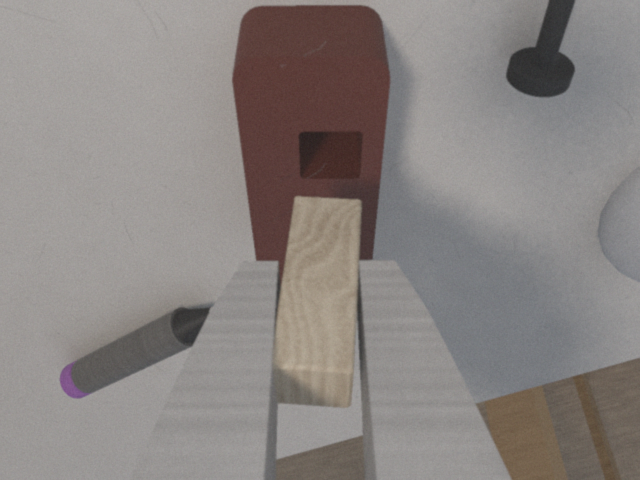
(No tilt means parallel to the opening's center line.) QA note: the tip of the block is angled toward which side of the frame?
Right
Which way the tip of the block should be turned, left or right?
It should be turned to the left.
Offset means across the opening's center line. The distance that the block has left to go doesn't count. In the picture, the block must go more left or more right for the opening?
More right
